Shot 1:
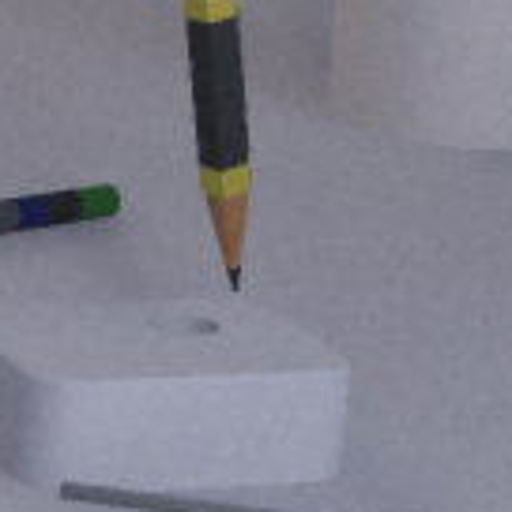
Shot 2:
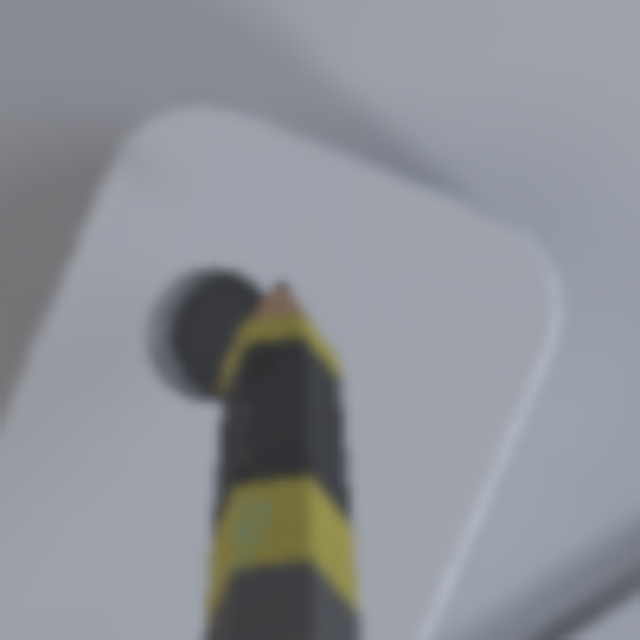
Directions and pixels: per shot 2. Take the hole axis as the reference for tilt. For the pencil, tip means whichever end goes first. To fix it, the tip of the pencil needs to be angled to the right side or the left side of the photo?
It needs to be angled to the right side.
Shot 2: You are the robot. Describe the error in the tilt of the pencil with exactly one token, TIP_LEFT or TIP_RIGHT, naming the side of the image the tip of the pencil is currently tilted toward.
TIP_LEFT
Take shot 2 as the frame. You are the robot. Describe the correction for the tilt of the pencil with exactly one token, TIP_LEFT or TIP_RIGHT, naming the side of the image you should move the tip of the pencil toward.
TIP_RIGHT
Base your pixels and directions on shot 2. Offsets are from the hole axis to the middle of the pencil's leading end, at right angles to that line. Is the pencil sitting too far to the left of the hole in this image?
No
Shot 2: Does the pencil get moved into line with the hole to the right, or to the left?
left
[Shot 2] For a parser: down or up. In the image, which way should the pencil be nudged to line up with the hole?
down
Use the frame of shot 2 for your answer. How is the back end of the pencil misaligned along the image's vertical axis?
Tilted down
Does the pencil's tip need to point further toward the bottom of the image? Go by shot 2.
Yes
